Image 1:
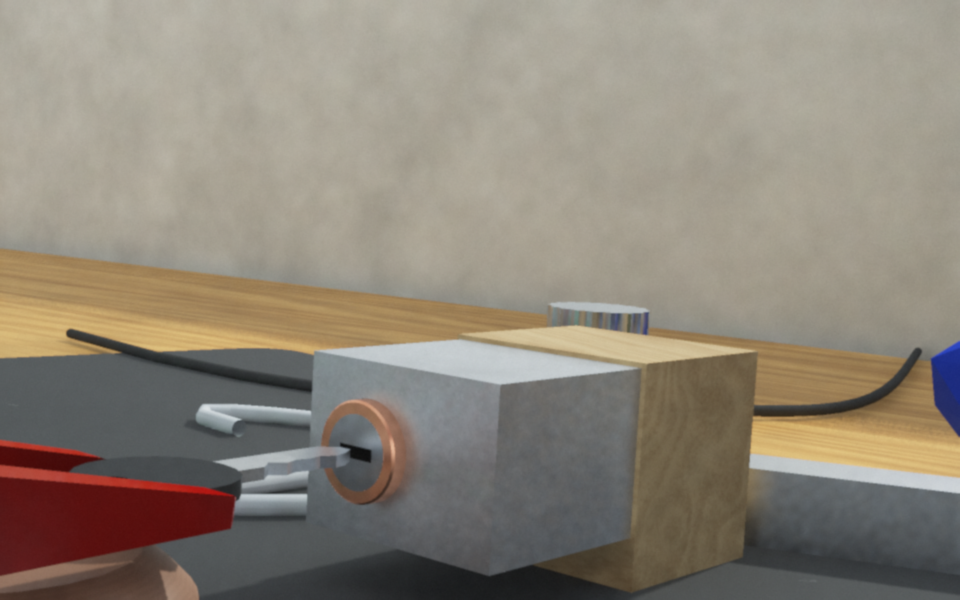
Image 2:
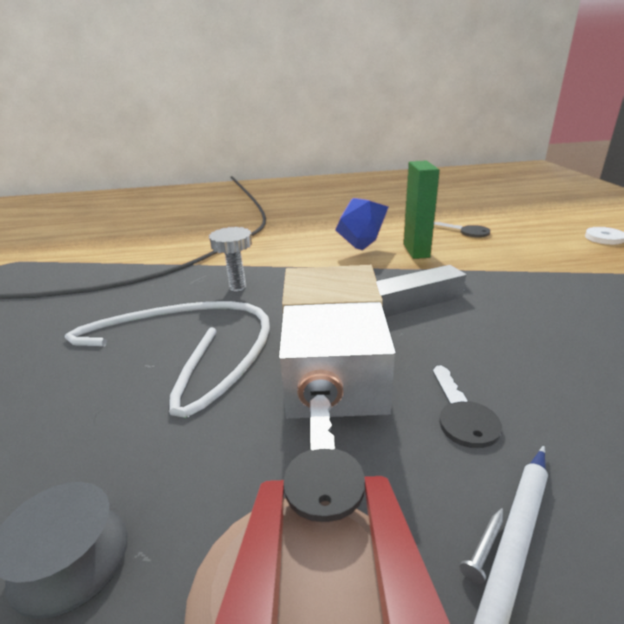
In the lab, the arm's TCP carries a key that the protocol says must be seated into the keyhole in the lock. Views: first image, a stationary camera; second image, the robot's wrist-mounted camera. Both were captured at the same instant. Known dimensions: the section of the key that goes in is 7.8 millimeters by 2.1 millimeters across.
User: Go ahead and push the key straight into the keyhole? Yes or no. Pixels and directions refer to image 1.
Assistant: Yes. It's lined up and straight, so guide it straight in.
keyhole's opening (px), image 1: [355, 452]
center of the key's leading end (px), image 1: [345, 454]
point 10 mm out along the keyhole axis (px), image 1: [313, 459]
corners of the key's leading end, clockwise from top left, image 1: [340, 447], [350, 449], [349, 461], [340, 459]
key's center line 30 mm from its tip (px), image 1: [210, 475]
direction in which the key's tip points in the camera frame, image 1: [0.65, -0.03, 0.76]
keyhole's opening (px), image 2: [320, 393]
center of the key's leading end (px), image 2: [320, 397]
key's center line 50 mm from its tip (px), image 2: [325, 508]
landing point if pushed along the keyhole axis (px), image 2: [320, 393]
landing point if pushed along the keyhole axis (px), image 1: [355, 452]
